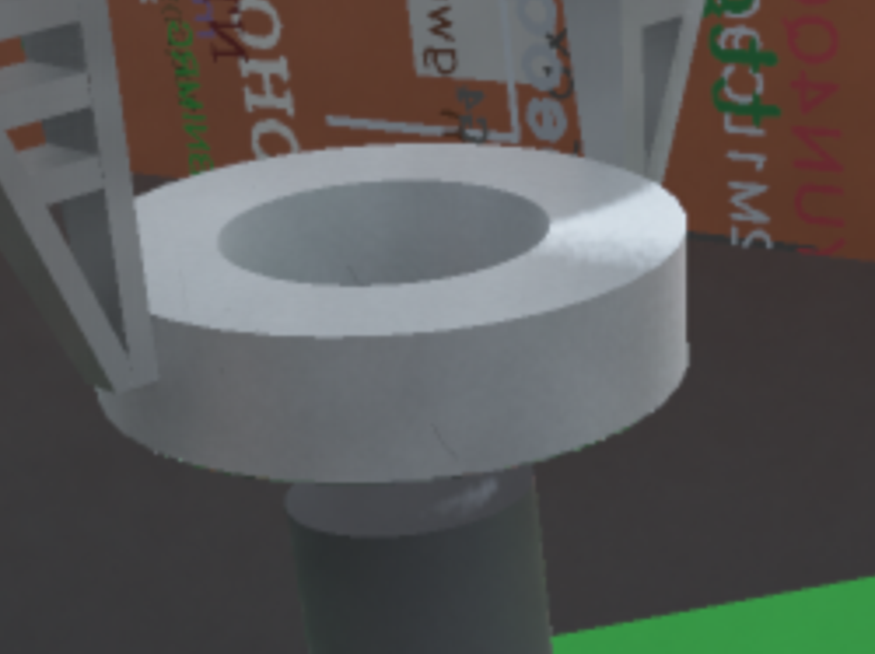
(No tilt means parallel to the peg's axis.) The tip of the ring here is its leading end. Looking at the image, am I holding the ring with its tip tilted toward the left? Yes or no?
Yes
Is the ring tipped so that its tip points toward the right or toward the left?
Its tip points toward the left.
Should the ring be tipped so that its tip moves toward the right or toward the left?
Its tip should move toward the right.
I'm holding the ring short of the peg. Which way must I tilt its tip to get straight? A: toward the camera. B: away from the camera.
A
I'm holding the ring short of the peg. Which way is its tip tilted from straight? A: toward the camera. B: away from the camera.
B
